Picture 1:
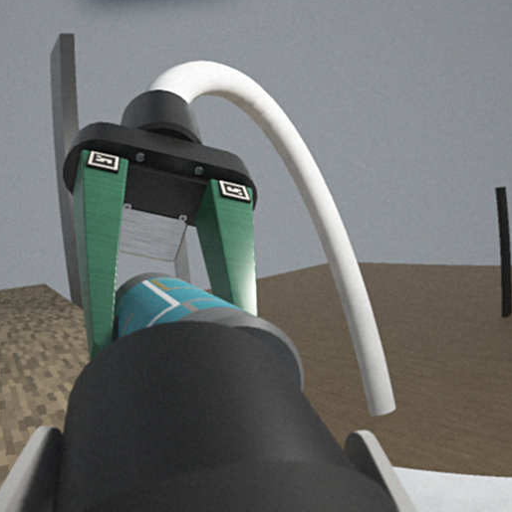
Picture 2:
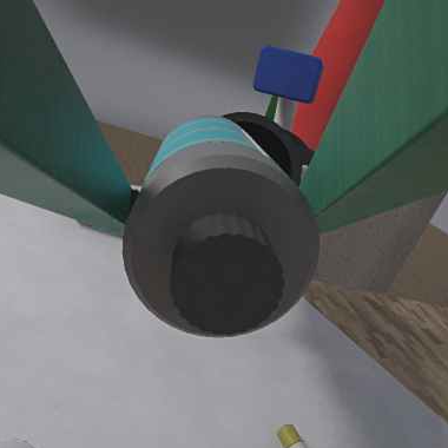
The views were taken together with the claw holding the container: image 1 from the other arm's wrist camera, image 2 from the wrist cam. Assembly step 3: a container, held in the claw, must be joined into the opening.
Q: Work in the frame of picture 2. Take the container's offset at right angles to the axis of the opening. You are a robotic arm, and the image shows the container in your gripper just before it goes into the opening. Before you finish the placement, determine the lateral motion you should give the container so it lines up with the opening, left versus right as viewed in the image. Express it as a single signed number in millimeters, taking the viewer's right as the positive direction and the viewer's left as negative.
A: +14 mm
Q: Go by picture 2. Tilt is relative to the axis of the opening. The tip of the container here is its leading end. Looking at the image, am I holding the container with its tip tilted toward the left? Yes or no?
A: Yes
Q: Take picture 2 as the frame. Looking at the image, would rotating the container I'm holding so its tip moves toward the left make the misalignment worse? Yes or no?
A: Yes
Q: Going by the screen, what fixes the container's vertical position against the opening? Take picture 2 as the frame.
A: Bring it lower
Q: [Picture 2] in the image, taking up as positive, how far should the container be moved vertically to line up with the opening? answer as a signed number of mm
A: -3 mm
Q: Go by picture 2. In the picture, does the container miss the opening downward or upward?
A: It misses upward in the picture.
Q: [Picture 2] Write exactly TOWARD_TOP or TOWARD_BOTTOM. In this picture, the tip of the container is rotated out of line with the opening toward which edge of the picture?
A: TOWARD_TOP
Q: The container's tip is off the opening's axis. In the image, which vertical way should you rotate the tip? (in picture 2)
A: Down
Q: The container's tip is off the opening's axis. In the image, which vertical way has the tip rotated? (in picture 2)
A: Up
